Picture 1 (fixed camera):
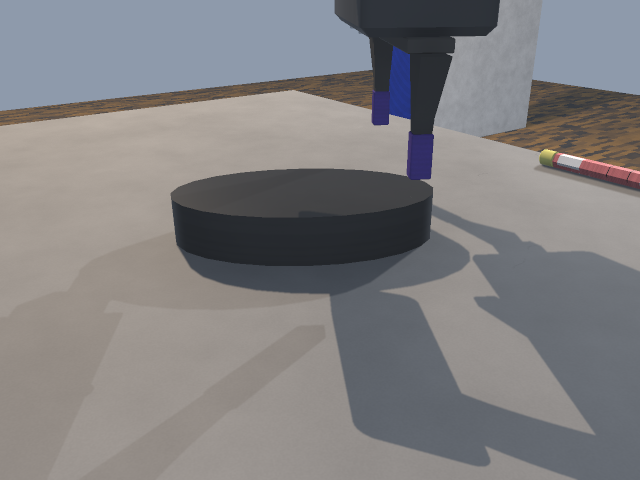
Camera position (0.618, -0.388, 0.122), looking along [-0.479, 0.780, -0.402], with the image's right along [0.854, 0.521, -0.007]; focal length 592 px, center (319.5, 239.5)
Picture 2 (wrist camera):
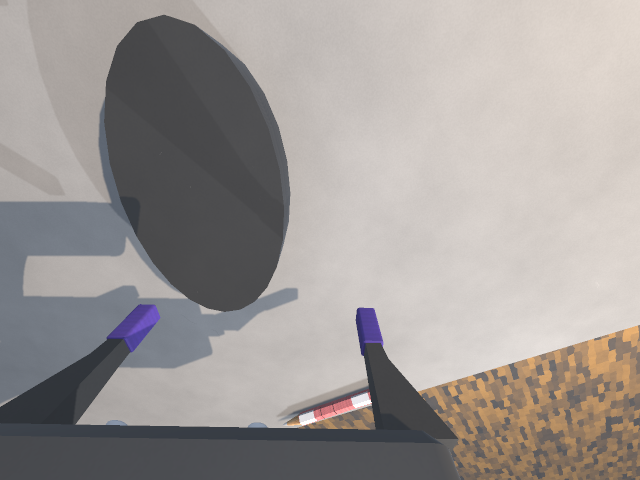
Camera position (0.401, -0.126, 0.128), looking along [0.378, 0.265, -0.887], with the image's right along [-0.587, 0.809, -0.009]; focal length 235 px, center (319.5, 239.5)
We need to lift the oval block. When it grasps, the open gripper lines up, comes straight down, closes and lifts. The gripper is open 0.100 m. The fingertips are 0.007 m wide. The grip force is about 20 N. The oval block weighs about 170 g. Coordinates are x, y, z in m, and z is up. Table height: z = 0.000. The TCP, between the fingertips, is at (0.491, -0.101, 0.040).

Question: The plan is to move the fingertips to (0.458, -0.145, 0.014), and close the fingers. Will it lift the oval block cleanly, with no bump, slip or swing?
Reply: Yes

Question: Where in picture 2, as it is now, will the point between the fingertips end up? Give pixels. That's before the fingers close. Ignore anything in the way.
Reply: (223, 197)
